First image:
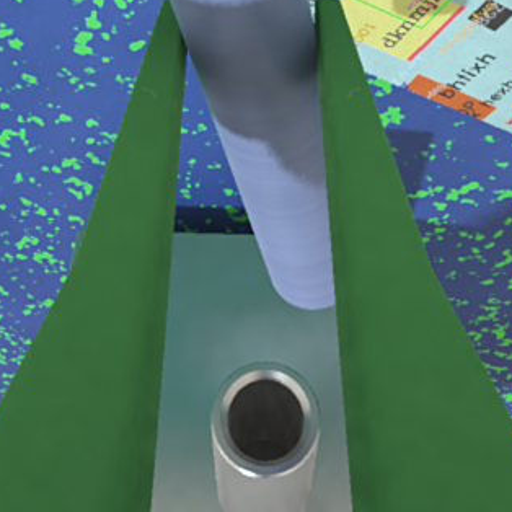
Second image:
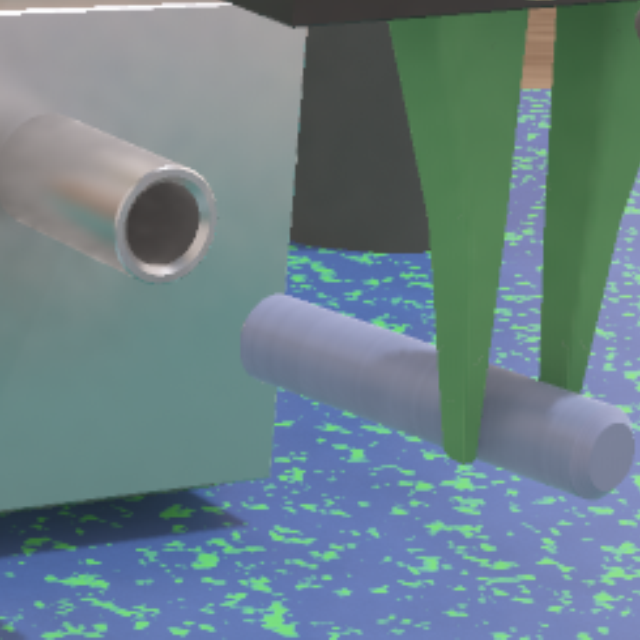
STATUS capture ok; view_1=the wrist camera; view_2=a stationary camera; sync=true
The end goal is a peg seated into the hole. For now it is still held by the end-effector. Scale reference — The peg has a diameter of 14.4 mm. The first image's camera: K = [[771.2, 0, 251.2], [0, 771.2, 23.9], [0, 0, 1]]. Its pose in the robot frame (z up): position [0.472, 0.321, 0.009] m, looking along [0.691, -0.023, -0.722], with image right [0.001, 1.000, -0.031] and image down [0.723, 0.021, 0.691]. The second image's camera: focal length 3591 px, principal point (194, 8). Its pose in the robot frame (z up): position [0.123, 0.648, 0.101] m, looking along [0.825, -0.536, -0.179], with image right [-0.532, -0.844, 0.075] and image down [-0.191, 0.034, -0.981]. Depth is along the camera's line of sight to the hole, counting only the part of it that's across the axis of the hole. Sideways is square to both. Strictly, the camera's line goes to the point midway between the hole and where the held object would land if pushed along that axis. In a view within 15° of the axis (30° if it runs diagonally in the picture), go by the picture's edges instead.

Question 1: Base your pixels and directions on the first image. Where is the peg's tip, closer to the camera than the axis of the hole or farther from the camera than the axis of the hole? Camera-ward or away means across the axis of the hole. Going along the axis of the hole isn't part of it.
farther
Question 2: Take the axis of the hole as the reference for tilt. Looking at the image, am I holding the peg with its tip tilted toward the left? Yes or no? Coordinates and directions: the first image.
No
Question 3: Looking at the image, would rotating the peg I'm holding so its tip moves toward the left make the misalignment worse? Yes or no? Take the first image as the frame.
No
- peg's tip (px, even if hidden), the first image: (316, 272)
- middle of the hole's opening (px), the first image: (265, 416)
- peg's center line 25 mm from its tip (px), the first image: (291, 181)
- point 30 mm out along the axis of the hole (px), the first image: (267, 348)
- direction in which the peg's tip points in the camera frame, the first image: [0.20, 0.71, 0.67]
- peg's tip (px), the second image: (263, 334)
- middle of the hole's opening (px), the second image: (167, 225)
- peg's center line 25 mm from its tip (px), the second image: (374, 373)
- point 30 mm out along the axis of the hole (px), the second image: (262, 269)
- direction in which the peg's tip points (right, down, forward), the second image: [-0.69, -0.18, 0.70]
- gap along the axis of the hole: 42.5 mm
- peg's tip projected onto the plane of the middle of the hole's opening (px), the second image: (127, 268)
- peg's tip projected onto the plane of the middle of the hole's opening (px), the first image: (304, 379)
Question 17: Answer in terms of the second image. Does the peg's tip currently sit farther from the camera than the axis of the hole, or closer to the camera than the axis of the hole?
closer
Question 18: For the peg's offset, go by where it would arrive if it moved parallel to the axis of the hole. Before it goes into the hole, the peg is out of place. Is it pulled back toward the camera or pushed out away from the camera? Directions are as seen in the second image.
Pulled back
